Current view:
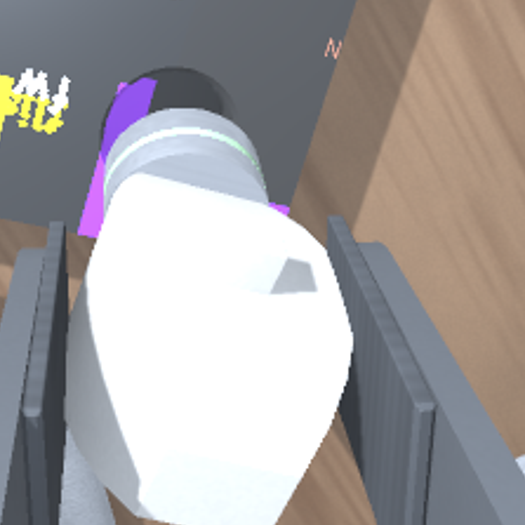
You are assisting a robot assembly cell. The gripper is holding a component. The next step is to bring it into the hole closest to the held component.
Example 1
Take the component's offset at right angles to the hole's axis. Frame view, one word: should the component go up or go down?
down

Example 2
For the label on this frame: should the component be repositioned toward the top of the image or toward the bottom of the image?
Bottom

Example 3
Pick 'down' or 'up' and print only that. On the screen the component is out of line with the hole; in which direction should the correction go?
down

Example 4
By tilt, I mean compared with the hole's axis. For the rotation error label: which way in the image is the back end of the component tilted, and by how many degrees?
Left, 9°

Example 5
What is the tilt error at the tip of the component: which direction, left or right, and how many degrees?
Right, 9°

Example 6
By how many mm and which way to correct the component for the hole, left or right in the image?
4.6 mm right

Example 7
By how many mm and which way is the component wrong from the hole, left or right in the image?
4.6 mm left

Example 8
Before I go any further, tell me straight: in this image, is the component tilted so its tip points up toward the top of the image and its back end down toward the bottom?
Yes
